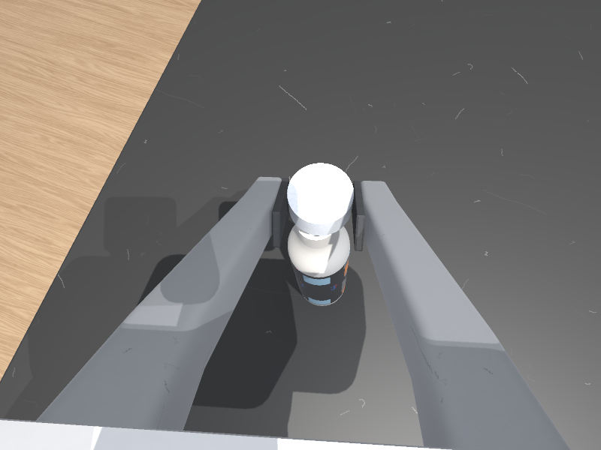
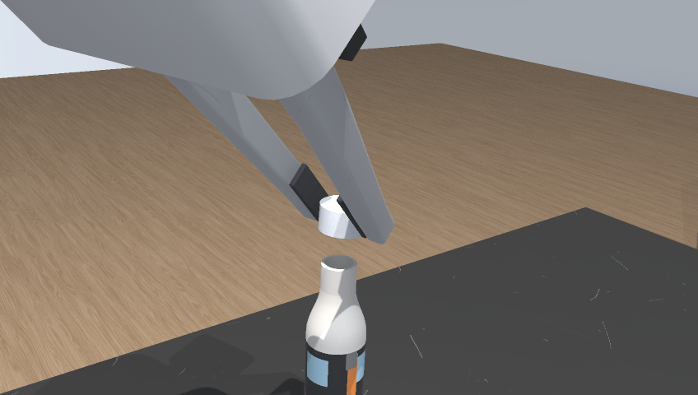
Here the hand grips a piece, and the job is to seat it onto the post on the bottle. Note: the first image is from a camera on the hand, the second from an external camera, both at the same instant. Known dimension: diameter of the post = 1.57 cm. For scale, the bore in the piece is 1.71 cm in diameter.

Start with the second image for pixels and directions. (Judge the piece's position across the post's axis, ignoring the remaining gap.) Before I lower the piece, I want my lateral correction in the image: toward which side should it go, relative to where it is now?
The left.

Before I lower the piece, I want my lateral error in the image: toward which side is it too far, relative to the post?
The right.

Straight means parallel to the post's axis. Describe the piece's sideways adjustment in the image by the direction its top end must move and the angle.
Left, 2°

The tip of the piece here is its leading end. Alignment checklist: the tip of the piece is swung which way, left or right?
left

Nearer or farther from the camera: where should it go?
farther

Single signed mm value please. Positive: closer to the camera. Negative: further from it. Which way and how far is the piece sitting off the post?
1.7

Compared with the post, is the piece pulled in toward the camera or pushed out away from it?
Pulled in
